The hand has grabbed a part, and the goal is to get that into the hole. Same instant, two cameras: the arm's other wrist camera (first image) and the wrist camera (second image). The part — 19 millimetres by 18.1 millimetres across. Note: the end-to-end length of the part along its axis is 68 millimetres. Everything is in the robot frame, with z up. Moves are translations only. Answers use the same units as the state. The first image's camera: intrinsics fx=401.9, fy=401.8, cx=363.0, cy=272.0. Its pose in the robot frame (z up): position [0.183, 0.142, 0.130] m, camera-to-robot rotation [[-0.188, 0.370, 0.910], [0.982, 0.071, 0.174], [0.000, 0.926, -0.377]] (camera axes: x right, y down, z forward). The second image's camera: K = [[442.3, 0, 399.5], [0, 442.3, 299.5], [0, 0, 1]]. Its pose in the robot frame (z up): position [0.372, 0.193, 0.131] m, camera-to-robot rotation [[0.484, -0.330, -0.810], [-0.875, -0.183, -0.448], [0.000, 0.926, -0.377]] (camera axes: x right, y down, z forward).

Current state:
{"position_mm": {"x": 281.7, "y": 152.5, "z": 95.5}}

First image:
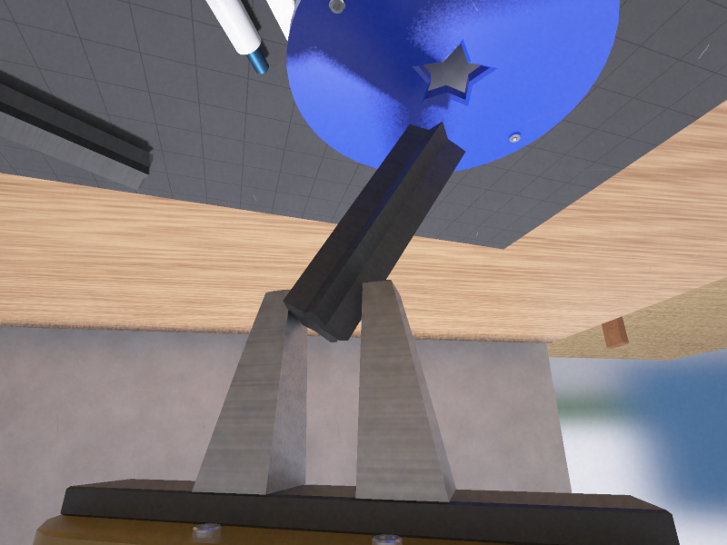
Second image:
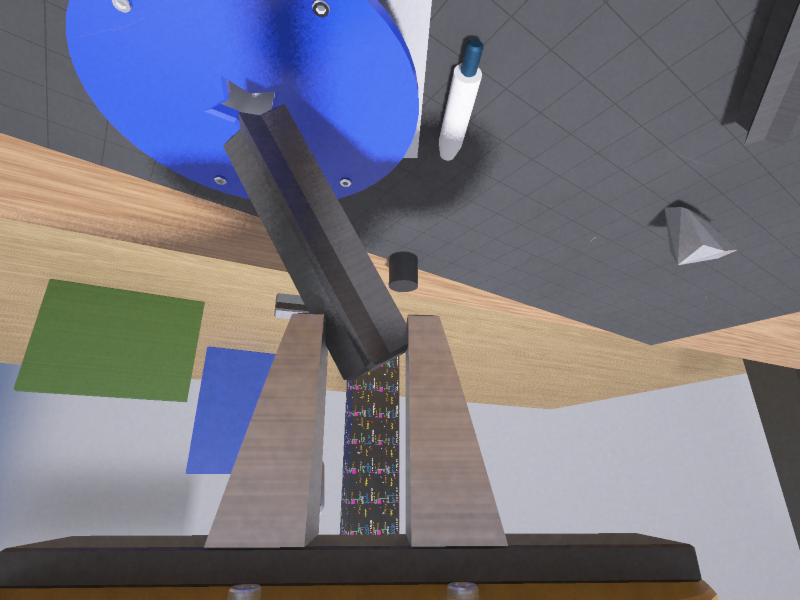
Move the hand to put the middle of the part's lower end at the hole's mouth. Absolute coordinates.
{"x": 270.4, "y": 154.0, "z": 81.2}
